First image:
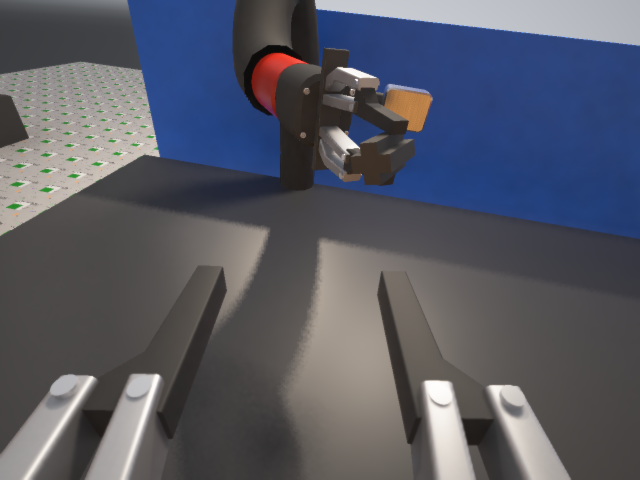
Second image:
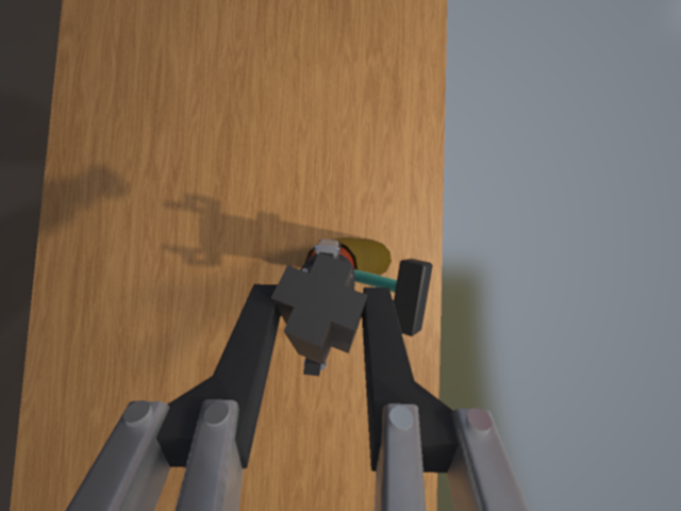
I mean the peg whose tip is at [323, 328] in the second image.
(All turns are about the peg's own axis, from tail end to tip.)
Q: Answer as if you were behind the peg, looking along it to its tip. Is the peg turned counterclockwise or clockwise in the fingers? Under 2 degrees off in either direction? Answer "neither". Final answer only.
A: Clockwise
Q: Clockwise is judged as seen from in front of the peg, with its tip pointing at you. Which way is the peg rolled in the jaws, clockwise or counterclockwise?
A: Counterclockwise
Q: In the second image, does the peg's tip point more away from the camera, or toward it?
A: Away
